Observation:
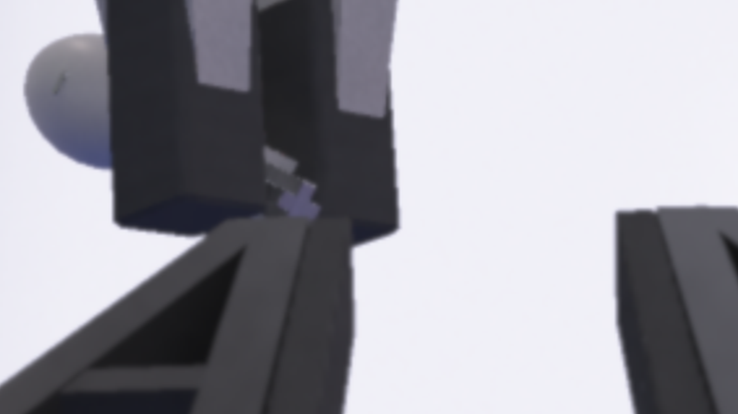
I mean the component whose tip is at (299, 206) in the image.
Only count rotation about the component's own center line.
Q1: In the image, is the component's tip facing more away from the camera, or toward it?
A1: toward
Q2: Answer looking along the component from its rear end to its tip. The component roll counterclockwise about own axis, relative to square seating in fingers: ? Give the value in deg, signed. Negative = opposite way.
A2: 12
